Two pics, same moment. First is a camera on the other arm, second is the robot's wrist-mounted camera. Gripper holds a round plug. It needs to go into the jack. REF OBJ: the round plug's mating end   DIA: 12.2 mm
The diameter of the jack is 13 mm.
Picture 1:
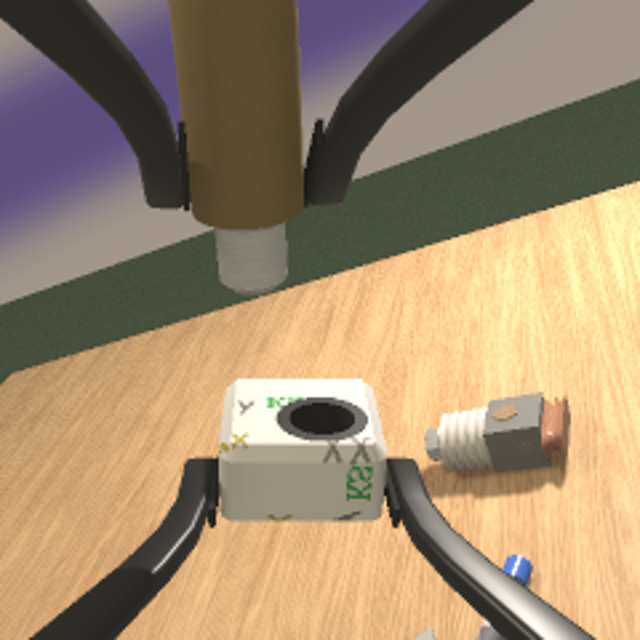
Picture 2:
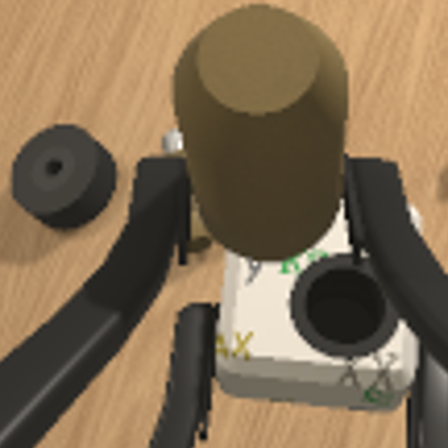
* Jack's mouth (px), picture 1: x=322, y=418
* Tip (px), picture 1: x=254, y=284
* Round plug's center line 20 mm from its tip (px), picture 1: x=246, y=173
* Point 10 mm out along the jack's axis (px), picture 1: x=323, y=372
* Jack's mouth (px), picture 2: x=345, y=305
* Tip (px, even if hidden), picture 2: x=271, y=226
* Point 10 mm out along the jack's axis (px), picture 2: x=351, y=283
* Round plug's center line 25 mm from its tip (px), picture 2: x=266, y=161
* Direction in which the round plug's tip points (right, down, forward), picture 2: [0.05, 0.38, 0.92]
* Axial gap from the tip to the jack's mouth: 27.3 mm
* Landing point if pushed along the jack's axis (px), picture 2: x=265, y=294
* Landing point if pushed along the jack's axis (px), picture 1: x=256, y=417

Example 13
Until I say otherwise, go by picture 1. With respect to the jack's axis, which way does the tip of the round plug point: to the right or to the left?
Right

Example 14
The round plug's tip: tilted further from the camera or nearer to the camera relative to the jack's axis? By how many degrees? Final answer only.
5 degrees further

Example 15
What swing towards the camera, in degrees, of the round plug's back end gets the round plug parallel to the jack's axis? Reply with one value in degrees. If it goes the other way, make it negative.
-5
